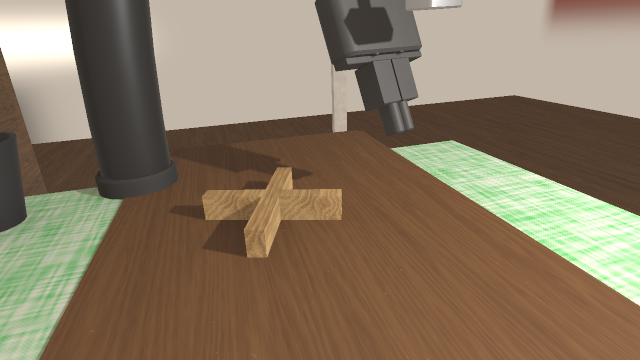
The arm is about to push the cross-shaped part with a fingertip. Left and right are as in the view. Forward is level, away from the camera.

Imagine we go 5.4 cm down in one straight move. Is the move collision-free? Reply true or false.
true
